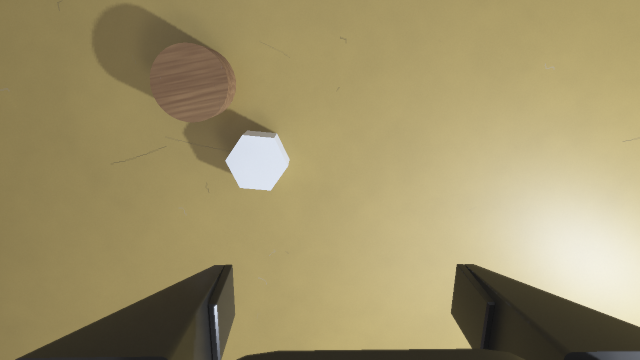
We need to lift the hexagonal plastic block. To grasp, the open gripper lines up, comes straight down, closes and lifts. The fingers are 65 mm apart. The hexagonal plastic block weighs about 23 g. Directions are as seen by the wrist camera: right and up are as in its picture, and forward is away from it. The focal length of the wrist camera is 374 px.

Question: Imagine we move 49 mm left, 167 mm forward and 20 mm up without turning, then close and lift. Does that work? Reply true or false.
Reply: false

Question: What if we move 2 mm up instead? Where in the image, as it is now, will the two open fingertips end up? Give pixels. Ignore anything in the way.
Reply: [234, 282] and [452, 281]

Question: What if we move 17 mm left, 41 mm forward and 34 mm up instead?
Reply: [214, 174] and [374, 175]
